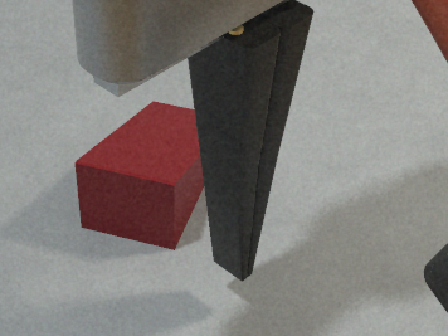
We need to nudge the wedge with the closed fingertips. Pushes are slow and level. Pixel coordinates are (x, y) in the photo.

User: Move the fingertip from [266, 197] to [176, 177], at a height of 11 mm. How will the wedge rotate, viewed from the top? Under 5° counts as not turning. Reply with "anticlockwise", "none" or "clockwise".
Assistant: none
